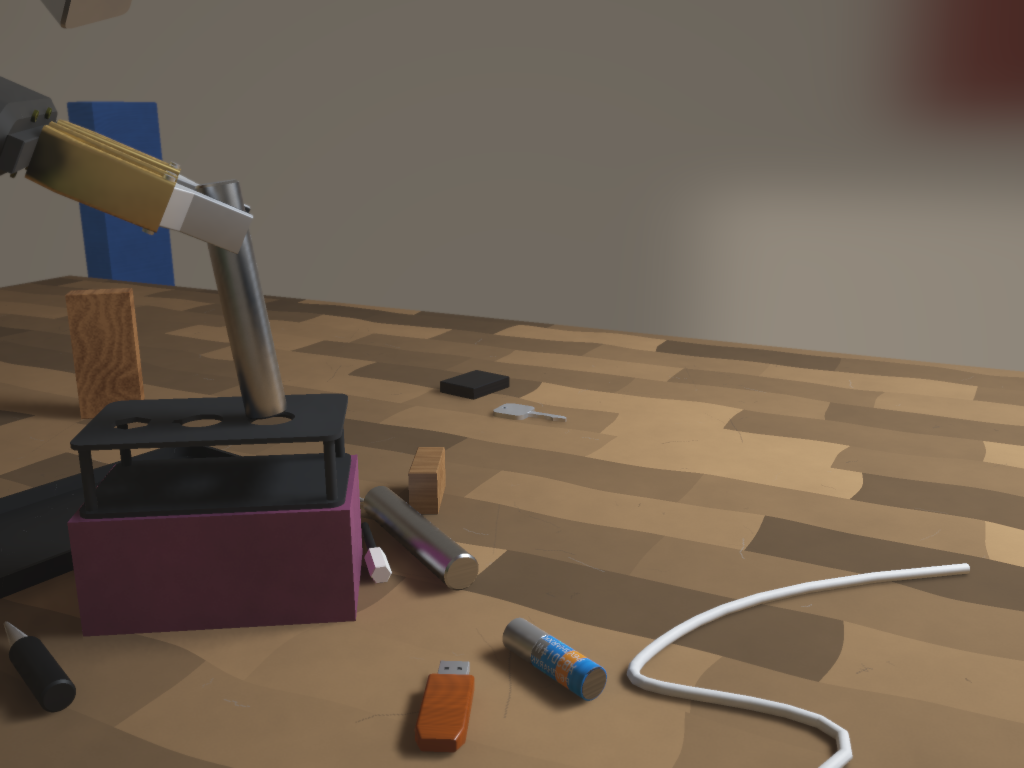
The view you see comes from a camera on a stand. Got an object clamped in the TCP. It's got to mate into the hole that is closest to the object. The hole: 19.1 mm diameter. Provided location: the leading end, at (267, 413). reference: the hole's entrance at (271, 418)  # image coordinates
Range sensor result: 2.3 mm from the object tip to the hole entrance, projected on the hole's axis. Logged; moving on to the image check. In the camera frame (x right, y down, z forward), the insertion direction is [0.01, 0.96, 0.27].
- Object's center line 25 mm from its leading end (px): (255, 361)
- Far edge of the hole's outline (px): (270, 412)
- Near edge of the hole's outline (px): (271, 424)
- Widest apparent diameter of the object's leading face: 37 px
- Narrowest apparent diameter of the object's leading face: 9 px
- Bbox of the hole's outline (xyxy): [249, 411, 292, 424]
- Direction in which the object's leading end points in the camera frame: [0.14, 0.95, 0.27]
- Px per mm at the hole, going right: 2.2
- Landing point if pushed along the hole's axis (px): (267, 418)

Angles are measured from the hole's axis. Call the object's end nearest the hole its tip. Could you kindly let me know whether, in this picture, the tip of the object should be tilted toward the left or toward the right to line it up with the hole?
The tip should be tilted toward the left.
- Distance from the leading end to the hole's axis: 2 mm
